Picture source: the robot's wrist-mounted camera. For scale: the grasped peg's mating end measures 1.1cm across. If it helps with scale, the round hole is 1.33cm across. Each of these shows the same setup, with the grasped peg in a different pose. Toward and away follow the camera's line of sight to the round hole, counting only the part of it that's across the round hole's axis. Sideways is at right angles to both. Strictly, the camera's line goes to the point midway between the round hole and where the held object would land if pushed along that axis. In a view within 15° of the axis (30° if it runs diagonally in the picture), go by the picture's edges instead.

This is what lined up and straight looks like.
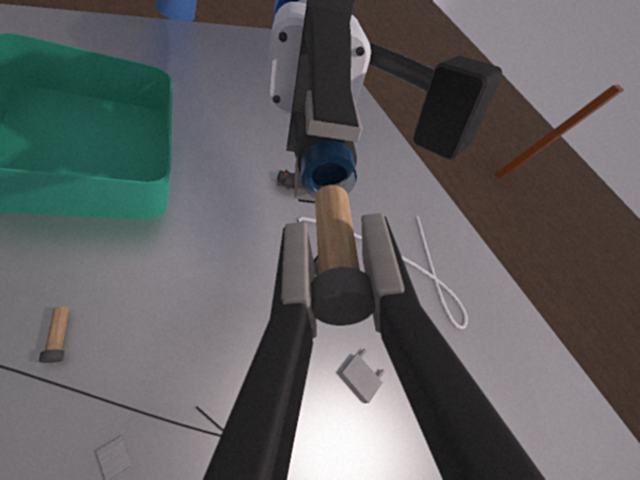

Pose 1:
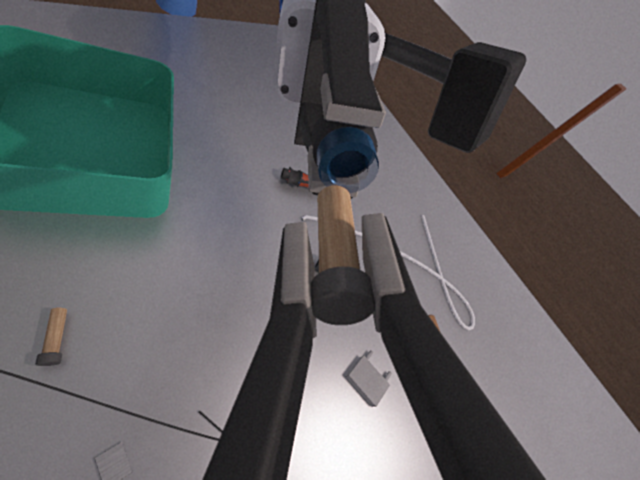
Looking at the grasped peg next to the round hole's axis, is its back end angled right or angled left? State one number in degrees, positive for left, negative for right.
1.1
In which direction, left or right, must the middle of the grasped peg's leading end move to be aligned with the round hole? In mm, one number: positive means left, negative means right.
-6.3
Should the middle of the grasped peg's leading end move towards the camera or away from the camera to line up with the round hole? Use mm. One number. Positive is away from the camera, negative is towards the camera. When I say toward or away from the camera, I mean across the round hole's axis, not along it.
-7.2
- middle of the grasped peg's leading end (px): (333, 198)
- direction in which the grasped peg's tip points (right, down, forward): [0.00, -0.70, 0.72]

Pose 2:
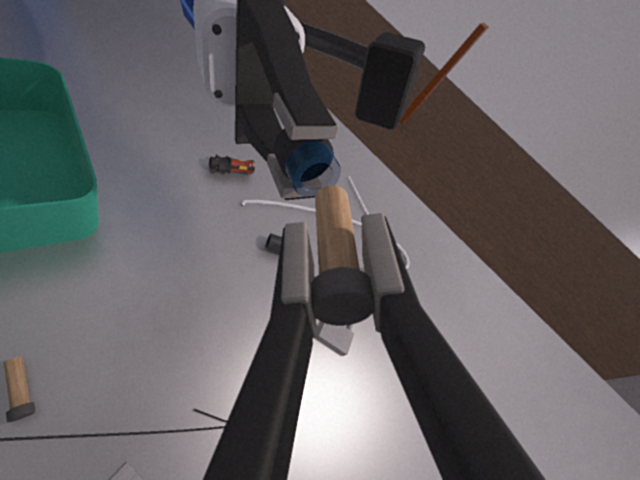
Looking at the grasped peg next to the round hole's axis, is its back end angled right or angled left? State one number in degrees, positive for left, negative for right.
13.8
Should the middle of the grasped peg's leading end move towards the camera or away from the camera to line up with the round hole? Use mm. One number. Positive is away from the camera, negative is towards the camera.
7.1
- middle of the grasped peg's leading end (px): (331, 198)
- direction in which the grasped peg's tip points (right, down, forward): [-0.02, -0.70, 0.71]

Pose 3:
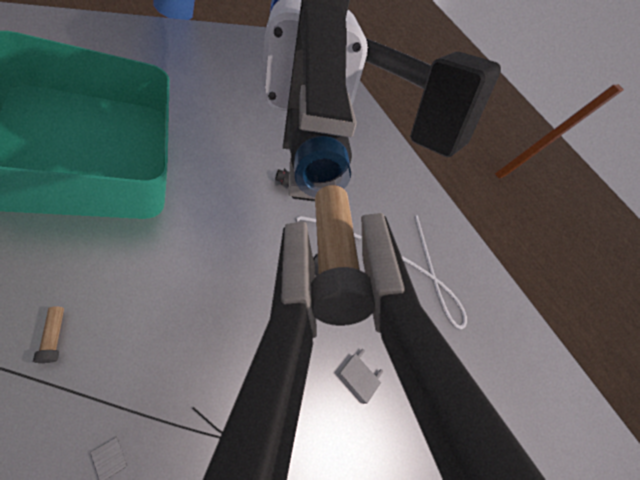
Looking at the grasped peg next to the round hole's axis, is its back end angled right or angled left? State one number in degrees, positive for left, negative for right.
0.0
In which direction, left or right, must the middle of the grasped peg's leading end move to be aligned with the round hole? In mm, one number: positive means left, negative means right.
2.1
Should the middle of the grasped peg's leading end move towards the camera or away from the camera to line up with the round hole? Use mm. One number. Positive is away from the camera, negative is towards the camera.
-2.8
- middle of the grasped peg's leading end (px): (331, 198)
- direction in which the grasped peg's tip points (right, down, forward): [-0.02, -0.70, 0.71]

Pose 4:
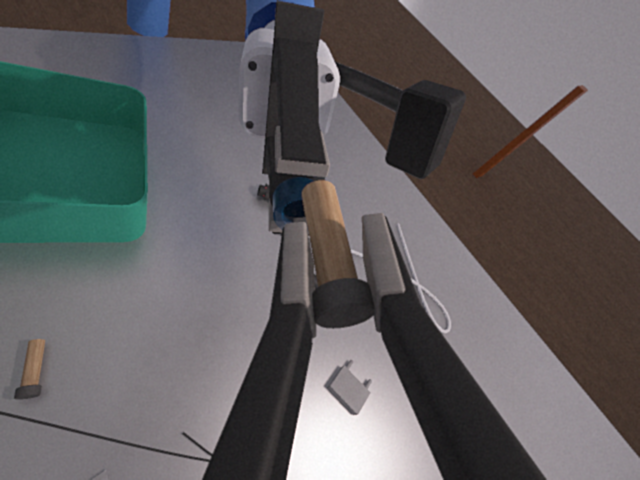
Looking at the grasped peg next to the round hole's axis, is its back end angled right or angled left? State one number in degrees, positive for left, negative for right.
-2.3
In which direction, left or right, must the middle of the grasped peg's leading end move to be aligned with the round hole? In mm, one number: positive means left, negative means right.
7.3
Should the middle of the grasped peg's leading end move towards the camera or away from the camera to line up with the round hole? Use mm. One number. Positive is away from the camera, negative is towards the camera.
12.7
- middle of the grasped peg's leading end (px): (318, 192)
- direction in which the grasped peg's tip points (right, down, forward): [-0.14, -0.81, 0.57]

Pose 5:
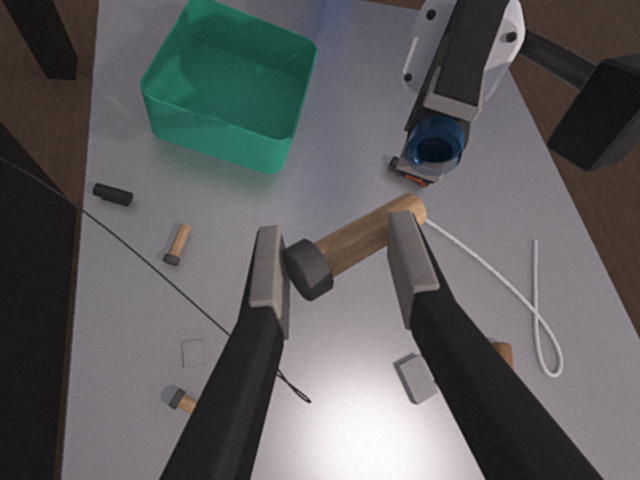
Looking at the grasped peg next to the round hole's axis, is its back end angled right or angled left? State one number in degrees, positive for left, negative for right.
34.9
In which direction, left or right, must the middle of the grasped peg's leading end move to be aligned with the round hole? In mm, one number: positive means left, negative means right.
-1.8
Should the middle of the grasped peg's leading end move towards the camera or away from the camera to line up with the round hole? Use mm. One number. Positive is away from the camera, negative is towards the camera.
-0.2
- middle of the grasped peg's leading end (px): (412, 209)
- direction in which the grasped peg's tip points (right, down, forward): [0.84, -0.44, 0.33]

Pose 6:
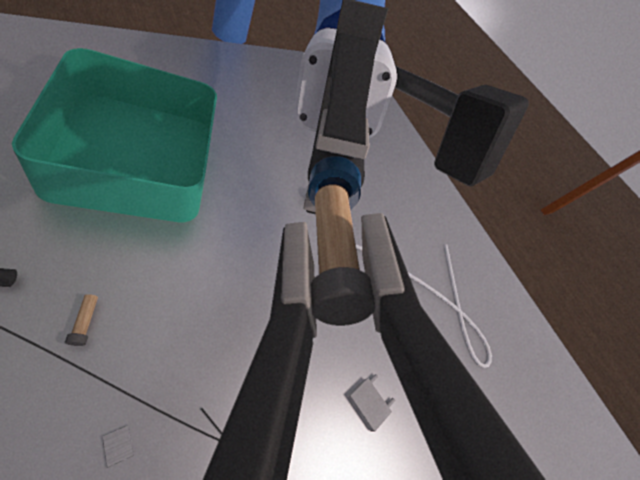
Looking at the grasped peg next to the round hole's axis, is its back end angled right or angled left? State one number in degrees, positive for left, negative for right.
-7.9
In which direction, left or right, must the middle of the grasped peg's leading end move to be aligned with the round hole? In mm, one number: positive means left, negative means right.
-0.8
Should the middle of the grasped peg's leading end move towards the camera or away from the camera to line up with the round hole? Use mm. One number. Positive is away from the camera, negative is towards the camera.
5.7
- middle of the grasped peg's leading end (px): (331, 198)
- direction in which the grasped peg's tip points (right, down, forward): [-0.02, -0.70, 0.71]

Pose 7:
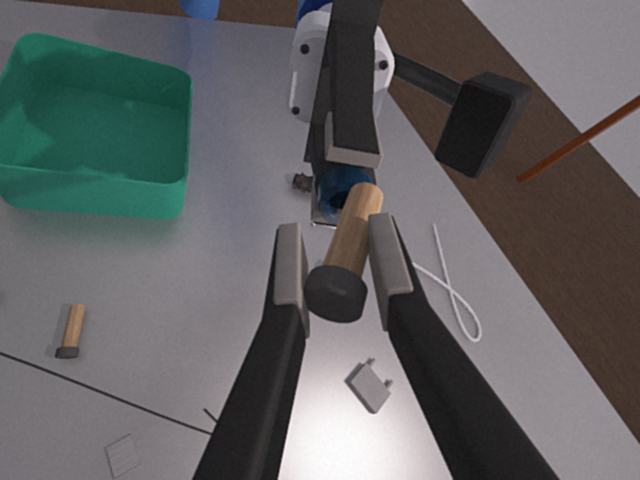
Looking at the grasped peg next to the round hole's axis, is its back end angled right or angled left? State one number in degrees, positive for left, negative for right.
16.7
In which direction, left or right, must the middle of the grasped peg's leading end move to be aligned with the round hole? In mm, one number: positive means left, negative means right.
6.9
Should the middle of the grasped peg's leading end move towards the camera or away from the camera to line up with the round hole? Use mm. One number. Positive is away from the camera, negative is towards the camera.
5.6
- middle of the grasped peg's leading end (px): (366, 196)
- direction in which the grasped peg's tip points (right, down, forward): [0.32, -0.71, 0.63]
